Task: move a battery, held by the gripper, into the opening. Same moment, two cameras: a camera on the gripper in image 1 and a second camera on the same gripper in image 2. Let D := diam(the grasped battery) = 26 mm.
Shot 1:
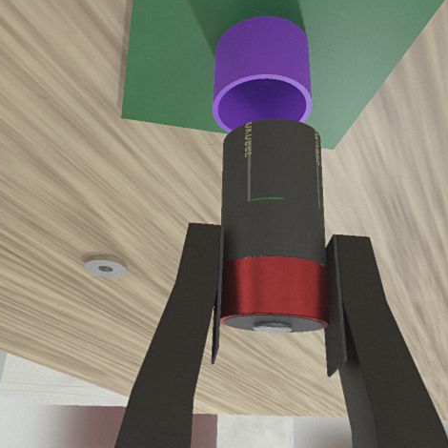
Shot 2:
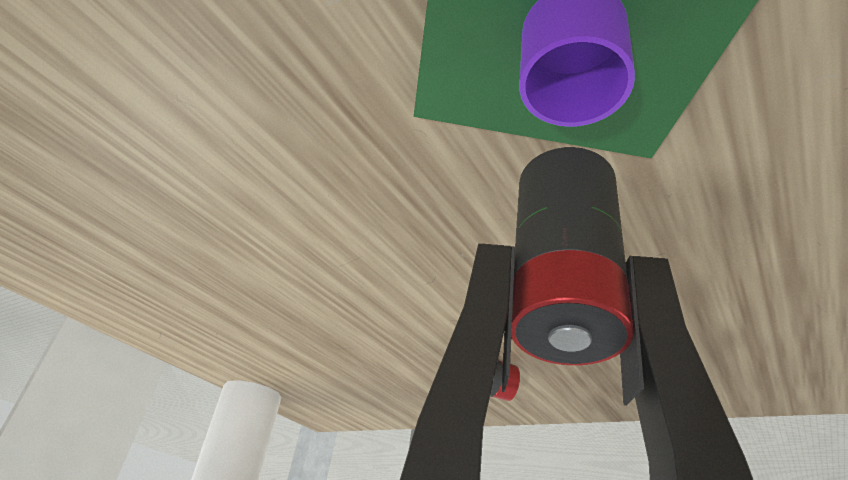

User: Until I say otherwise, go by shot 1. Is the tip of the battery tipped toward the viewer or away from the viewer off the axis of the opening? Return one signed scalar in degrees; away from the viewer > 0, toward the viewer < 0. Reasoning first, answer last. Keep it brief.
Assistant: Tip at (270, 142)
50 mm back along its center line: (272, 324)
If it were straight, that would be at (272, 317)
The difference has a component of 9.1 px away from the viewer
At about 1.32 px/mm, that's 9.1 / 1.32 = 6.9 mm
Its back end leans asin(6.9 / 50) = 8° that way, so its tip points toward the viewer
So: -8
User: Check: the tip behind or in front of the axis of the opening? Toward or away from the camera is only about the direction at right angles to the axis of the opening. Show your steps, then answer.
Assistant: Shot 1: tip at (270, 142), opening at (261, 109)
Shot 2: tip at (566, 183), opening at (575, 85)
Let g be the gap along the axis, d the offset away from shot 1's camera, and s the offset to the right in shot 1
s ≈ 2.7 mm
In shot 1 it looks 9.2 mm out along the axis: 0.76 g + 0.65 d - 0.01 s = 9.2
In shot 2 it looks 26.1 mm out along the axis: 0.63 g - 0.77 d - 0.04 s = 26.1
Solving: g = 24.3 mm, d = -14.2 mm
So: in front
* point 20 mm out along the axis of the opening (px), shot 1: (261, 160)
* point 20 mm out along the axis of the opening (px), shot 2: (577, 135)
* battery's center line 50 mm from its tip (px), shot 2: (570, 335)
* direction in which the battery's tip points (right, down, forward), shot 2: [0.16, -0.73, 0.66]
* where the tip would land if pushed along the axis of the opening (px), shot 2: (565, 123)
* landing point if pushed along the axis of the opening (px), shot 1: (269, 77)
